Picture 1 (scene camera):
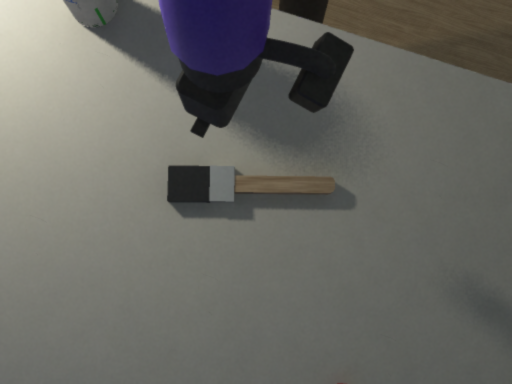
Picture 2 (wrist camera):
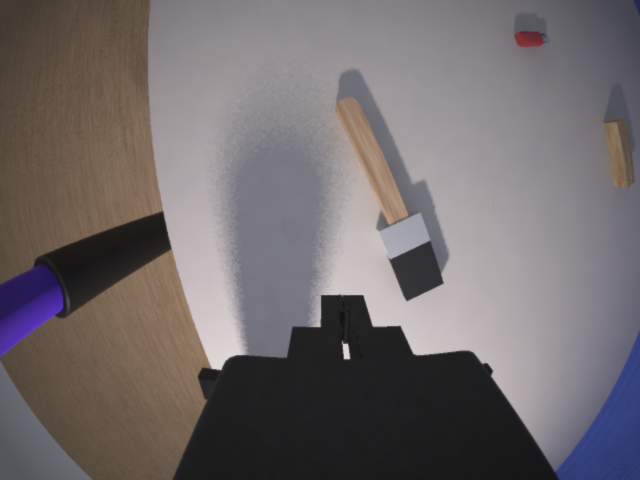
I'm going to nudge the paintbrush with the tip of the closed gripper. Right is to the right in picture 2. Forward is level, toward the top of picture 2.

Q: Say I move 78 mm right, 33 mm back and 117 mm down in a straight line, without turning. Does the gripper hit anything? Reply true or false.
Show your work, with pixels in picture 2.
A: Path of the gripper's tip: (341, 310) to (412, 279)
Height above the table: 103 mm to -14 mm
After 113 mm, a finger hits the paintbrush at (407, 274).
Answer: true
